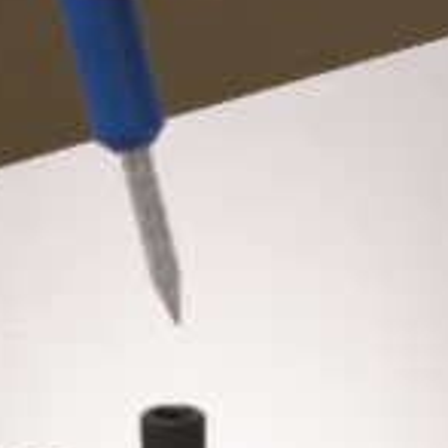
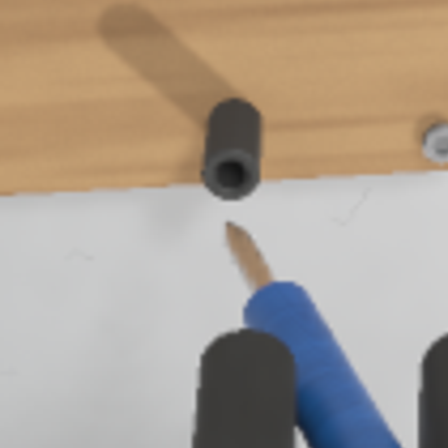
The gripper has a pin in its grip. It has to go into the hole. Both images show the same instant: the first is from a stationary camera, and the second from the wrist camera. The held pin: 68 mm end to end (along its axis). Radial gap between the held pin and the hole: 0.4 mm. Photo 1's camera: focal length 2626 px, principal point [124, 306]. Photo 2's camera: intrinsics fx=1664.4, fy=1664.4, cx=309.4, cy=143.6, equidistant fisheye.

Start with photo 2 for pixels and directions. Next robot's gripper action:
Tilt the pin's tail end 17° left and 3° to the far side, pivoting on its tip. Shift the pin 1 mm to the near side. Then push it straight in.
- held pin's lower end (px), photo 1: [178, 326]
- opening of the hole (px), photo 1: [172, 412]
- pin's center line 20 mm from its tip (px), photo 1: [137, 163]
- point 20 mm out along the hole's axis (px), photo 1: [170, 251]
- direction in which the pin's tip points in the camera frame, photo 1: [0.24, 0.97, 0.07]
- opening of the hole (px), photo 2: [230, 176]
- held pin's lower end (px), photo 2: [226, 221]
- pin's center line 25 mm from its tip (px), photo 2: [280, 317]
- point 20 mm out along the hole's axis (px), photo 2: [224, 251]
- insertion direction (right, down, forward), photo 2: [0.00, -0.46, 0.89]
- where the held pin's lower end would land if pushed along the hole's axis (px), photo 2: [230, 183]
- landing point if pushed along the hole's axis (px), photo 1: [179, 410]
